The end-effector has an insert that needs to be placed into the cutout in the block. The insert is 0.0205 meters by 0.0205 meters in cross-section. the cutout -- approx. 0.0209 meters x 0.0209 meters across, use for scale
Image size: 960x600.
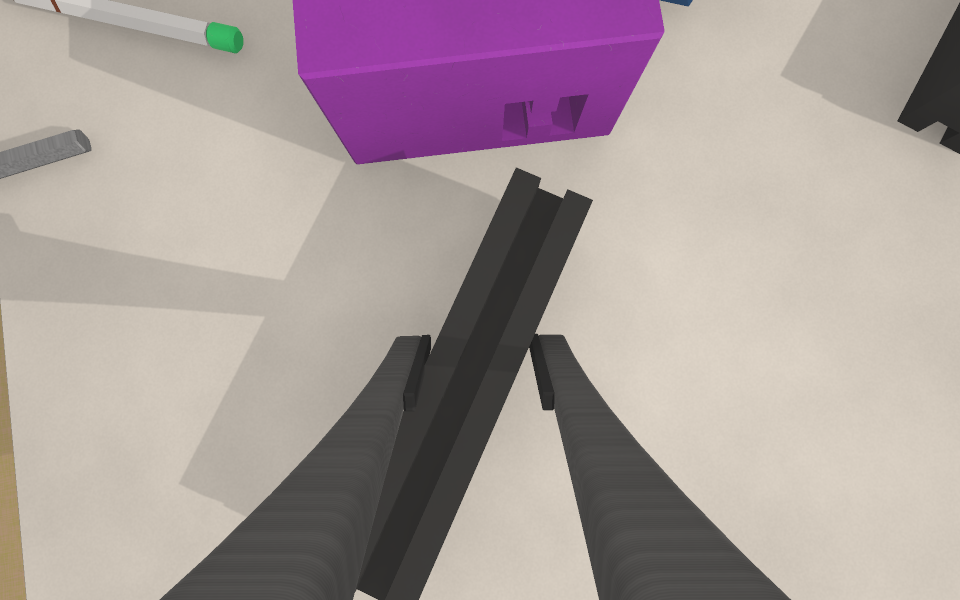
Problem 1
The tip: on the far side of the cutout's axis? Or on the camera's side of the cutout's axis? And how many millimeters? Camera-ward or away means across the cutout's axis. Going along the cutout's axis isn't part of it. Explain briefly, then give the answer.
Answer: Tip at (549, 197), cutout at (542, 119)
Gap along the axis ≈ 21.1 mm
Pushed straight in, it lands at (538, 122)
Its miss has a component of 2.8 px away from the camera
Scale that way ≈ 1.7 px/mm
Offset = 2.8 / 1.7 = 1.6 mm
=> 1.6 mm to the far side
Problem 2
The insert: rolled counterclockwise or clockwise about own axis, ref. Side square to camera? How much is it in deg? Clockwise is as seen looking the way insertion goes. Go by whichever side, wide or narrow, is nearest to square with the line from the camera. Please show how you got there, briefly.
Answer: Across its tip, its midline runs from (513, 182) to (585, 212)
Square to the camera, that would run from (513, 182) to (584, 213)
So it's rolled about 1° counterclockwise
=> 1° counterclockwise
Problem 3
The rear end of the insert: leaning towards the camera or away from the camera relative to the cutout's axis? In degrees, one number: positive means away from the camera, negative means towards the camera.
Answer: -6
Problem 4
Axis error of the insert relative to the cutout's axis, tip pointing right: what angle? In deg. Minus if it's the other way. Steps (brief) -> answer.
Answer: Tip at (549, 197)
50 mm back along its center line: (471, 371)
If it were straight, that would be at (576, 387)
The difference has a component of 100.0 px left
At about 3.95 px/mm, that's 100.0 / 3.95 = 25.3 mm
Its rear end leans asin(25.3 / 50) = 30° that way, so its tip points right
=> 30
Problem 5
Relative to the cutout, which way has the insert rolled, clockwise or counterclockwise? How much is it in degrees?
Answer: 0°
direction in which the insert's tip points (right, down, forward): [0.41, -0.90, 0.12]
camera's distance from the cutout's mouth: 14.6 cm
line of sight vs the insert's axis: 70°
